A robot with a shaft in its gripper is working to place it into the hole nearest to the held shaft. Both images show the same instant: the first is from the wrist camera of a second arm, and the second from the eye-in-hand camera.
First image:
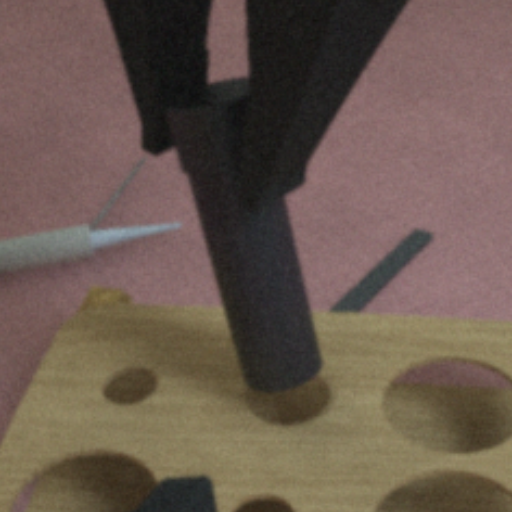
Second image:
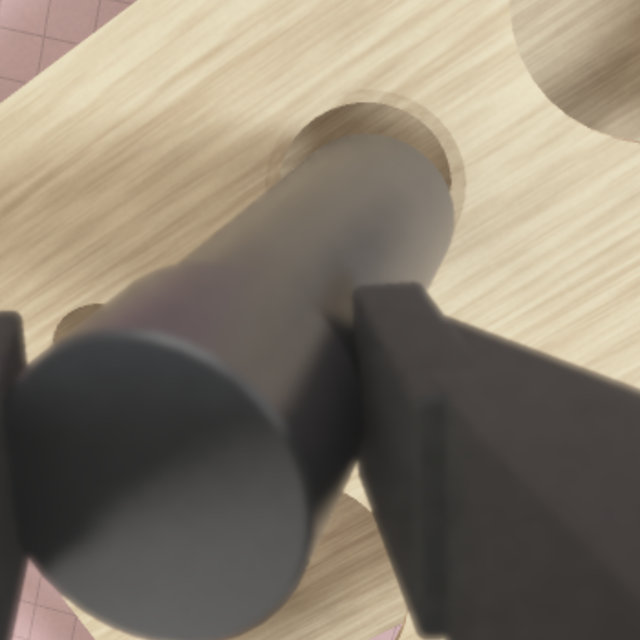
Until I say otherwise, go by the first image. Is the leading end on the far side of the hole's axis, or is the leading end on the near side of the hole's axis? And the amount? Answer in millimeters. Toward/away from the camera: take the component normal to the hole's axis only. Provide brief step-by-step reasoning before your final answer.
The first image: leading end at [283, 369], hole at [288, 393]
The second image: leading end at [368, 216], hole at [364, 187]
Let g be the gap along the axis, d the offset away from the first image's camera, and s the offset to the right in the first image
s ≈ -0.9 mm
In the first image it looks 7.1 mm out along the axis: 0.76 g + 0.65 d = 7.1
In the second image it looks 4.1 mm out along the axis: 0.23 g - 0.74 d - 0.63 s = 4.1
Solving: g = 10.6 mm, d = -1.5 mm
=> near side, 1.5 mm
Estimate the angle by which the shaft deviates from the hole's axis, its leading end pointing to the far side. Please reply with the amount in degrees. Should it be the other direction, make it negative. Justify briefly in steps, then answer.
If it were straight, the shaft would be seen about 51° from end-on
It's seen about 60° from end-on
Its rear end leans 60 - 51 = 9° to the far side, so its leading end points to the near side
=> -9
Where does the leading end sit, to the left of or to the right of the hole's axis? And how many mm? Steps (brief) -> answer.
Leading end at [283, 369], hole at [288, 393]
Gap along the axis ≈ 10.7 mm
Pushed straight in, it lands at [285, 397]
Its miss has a component of 3.0 px left
Scale that way ≈ 3.35 px/mm
Offset = 3.0 / 3.35 = 0.9 mm
=> left, 0.9 mm
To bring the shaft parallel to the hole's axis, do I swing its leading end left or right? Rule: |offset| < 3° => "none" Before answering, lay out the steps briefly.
Leading end at [283, 369]
50 mm back along its center line: [243, 211]
If it were straight, that would be at [273, 219]
The difference has a component of 30.4 px left
At about 3.82 px/mm, that's 30.4 / 3.82 = 8.0 mm
Its rear end leans asin(8.0 / 50) = 9° that way, so its leading end points right
=> left
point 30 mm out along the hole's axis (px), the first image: [282, 312]
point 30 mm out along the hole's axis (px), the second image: [367, 242]
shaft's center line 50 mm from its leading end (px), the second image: [267, 340]
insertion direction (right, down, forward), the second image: [0.17, -0.27, 0.95]
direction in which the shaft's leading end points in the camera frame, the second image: [0.38, -0.27, 0.88]
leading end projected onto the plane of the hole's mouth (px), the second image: [366, 199]
